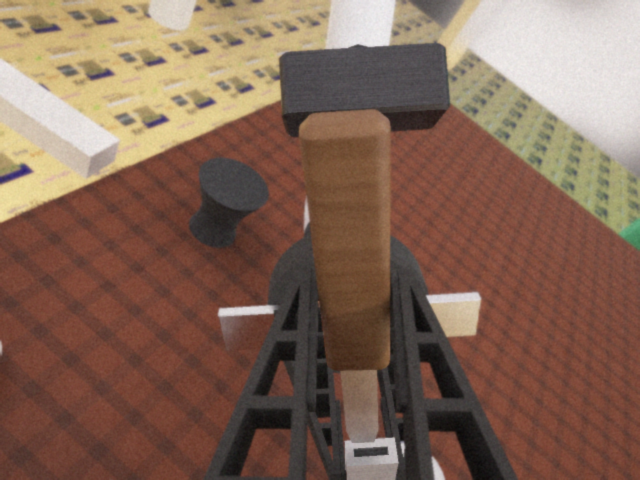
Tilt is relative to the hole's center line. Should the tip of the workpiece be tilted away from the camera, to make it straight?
Yes

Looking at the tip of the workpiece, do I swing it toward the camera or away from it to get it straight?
Away

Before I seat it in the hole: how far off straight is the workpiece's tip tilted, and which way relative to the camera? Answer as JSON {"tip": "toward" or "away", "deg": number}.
{"tip": "toward", "deg": 7.7}

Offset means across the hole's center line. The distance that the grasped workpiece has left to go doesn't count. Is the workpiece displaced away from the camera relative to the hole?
Yes

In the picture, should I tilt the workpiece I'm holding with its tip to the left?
Yes

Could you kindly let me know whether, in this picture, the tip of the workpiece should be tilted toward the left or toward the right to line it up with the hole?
The tip should be tilted toward the left.

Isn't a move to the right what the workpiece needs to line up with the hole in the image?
Yes

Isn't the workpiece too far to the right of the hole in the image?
No

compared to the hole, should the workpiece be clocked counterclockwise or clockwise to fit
counterclockwise

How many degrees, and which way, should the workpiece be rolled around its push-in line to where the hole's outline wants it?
4.1° counterclockwise.
